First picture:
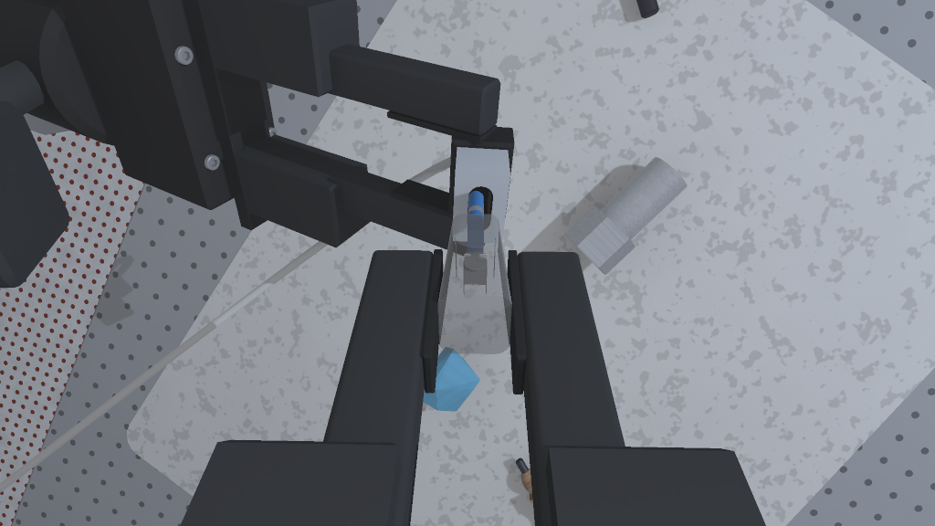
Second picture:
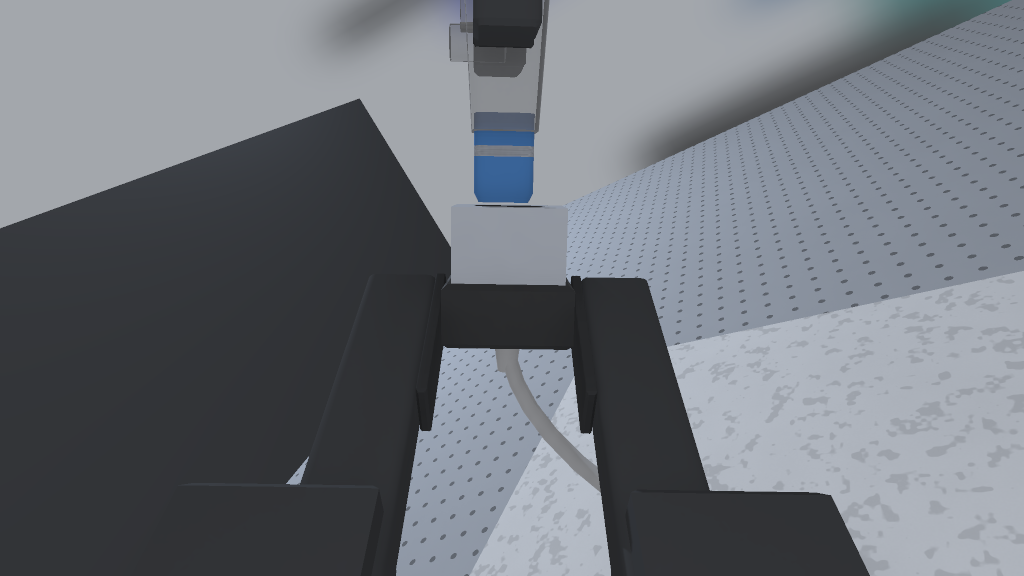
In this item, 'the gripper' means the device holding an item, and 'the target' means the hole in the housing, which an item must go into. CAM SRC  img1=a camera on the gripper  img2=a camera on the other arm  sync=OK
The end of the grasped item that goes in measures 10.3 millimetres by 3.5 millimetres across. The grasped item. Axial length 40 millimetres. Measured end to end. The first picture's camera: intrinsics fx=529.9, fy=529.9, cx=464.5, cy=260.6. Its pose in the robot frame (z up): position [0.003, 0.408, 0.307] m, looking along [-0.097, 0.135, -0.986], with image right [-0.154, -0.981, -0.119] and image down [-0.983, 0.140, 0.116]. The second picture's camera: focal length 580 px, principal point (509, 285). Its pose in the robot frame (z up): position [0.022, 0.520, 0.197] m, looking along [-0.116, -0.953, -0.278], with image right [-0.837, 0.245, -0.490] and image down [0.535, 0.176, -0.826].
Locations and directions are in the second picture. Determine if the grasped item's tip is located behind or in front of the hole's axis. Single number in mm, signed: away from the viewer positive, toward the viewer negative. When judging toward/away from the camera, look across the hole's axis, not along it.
-1.0

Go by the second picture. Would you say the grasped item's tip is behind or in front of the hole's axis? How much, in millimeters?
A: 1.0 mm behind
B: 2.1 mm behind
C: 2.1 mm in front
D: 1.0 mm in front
D

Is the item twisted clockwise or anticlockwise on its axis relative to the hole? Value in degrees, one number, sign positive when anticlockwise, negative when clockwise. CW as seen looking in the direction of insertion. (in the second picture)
3.3

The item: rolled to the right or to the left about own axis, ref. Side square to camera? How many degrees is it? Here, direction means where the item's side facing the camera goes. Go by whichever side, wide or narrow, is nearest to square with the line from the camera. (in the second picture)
2.7° right

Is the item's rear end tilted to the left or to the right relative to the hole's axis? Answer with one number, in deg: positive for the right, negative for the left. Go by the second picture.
0.0
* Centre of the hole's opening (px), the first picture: (479, 209)
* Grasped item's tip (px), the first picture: (475, 206)
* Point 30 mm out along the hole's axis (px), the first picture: (479, 291)
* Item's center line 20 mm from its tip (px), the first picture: (475, 257)
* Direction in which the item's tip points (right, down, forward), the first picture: [0.02, -0.61, 0.79]
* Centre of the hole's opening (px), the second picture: (509, 206)
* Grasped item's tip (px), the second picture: (503, 202)
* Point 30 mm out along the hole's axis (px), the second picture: (512, 24)
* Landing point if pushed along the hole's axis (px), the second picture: (503, 206)
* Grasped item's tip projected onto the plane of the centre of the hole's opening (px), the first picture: (475, 205)

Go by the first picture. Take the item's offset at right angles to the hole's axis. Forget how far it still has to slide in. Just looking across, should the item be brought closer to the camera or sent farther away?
farther away
